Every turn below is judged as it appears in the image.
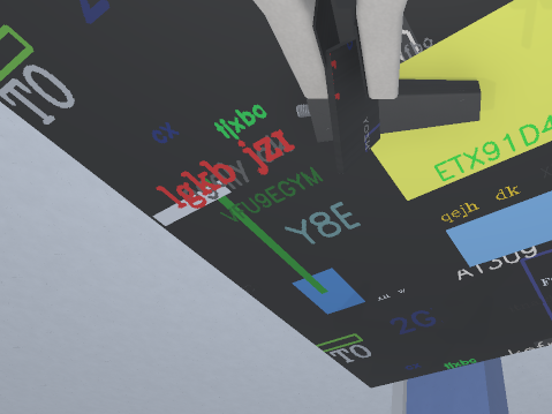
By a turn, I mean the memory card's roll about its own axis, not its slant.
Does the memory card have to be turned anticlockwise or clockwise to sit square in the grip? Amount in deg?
Anticlockwise, 21°
